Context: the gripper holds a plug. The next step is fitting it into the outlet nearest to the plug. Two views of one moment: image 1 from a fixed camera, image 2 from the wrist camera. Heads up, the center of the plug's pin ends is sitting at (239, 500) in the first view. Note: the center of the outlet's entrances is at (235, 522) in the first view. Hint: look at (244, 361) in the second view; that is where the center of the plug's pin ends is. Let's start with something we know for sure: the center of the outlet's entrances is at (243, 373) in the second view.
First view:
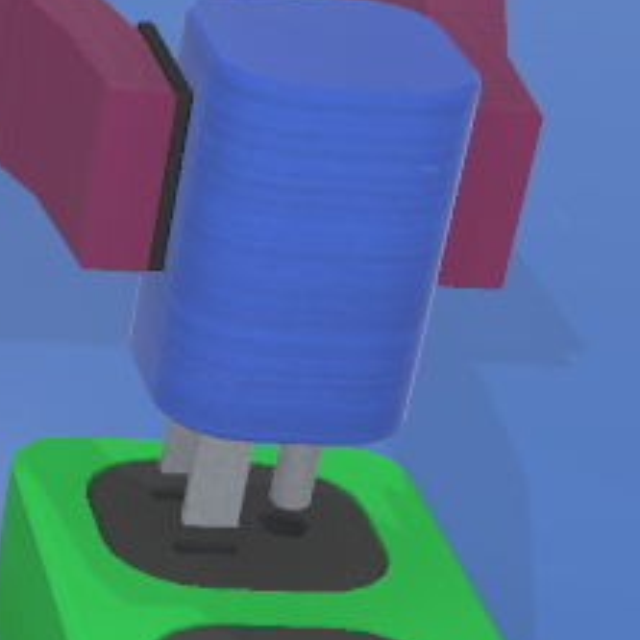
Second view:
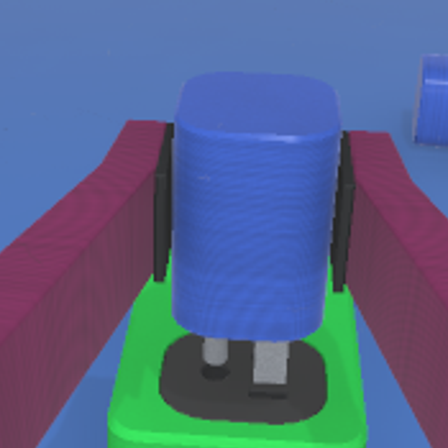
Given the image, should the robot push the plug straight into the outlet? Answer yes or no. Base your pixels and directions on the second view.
Yes. It's lined up and straight, so guide it straight in.
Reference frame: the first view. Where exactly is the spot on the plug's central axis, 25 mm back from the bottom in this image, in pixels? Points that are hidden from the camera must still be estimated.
(278, 306)
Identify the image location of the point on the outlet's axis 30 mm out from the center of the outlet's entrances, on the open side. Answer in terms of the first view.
(281, 289)
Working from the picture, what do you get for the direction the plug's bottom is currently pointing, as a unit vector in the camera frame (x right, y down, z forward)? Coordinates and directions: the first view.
[-0.08, 0.85, 0.52]
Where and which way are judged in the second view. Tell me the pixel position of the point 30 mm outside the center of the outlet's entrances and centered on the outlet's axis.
(250, 245)
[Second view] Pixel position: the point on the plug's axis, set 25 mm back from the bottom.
(250, 254)
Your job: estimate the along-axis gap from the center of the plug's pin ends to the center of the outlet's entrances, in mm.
2.9 mm
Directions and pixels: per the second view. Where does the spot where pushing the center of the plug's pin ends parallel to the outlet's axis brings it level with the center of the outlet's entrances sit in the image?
(243, 373)
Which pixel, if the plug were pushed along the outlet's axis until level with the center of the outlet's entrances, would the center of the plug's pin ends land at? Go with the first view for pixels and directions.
(235, 522)
